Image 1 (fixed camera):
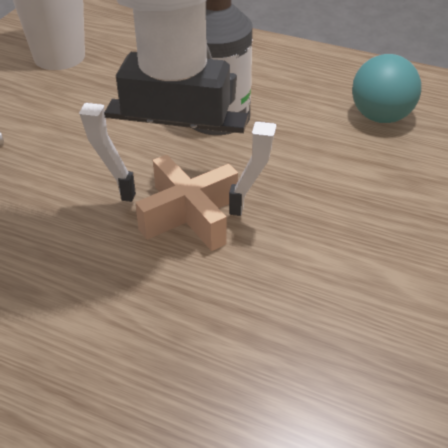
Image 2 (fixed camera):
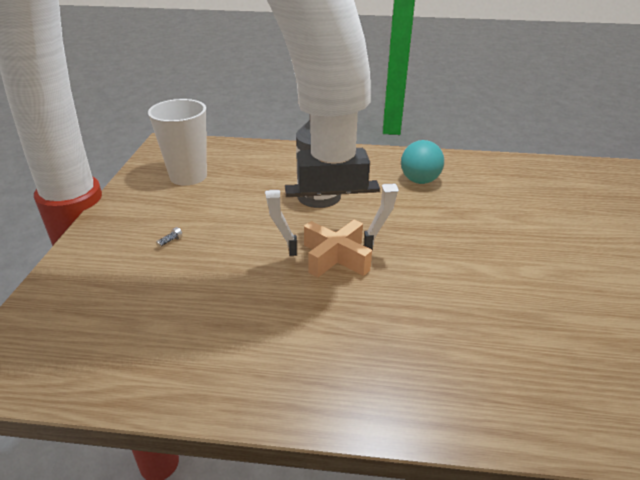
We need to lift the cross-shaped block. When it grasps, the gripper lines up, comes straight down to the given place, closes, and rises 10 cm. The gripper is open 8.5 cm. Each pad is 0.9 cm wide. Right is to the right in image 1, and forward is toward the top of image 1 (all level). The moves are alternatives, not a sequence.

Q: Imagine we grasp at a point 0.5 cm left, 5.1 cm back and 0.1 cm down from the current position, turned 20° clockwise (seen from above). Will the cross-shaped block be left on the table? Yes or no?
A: Yes

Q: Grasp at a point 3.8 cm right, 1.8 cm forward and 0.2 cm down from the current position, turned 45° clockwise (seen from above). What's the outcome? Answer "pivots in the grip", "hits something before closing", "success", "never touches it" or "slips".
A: success

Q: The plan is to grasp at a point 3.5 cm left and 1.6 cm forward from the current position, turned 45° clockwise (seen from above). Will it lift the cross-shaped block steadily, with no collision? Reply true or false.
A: false

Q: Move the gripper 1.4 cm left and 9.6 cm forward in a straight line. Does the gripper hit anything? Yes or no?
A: Yes

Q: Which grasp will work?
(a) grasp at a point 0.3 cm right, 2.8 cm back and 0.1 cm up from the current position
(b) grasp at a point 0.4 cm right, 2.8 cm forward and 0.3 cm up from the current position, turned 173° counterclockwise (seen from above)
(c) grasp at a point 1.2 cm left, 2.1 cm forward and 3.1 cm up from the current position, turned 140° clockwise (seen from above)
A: (a)

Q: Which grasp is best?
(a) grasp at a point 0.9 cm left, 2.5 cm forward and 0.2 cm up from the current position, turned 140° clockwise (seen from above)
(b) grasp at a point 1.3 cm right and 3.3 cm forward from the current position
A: (a)
